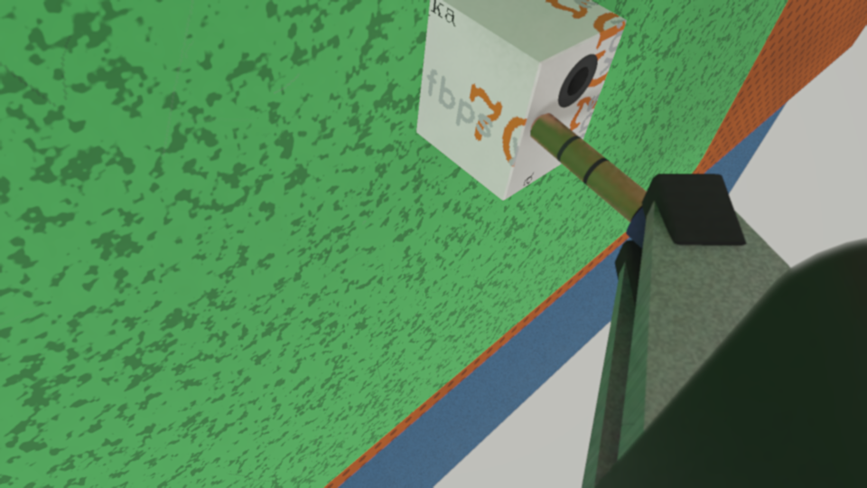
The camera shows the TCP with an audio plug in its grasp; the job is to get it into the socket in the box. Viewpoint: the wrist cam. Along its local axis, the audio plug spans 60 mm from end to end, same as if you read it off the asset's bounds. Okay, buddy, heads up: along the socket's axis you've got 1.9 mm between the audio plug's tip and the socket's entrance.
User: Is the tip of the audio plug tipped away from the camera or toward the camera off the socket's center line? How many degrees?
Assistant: Away, 4°
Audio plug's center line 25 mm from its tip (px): (626, 197)
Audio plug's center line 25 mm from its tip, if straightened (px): (635, 190)
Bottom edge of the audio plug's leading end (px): (531, 131)

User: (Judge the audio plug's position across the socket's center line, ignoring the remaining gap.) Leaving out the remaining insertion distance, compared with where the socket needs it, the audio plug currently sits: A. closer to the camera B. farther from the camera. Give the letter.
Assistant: A

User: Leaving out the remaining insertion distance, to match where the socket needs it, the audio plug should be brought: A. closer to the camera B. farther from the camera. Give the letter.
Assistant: B

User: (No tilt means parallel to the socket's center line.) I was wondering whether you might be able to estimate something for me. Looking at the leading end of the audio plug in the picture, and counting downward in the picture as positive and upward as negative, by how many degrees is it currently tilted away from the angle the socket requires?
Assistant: -4°
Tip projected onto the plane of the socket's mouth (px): (531, 118)
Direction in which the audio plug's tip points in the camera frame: [-0.60, -0.66, 0.46]
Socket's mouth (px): (577, 81)
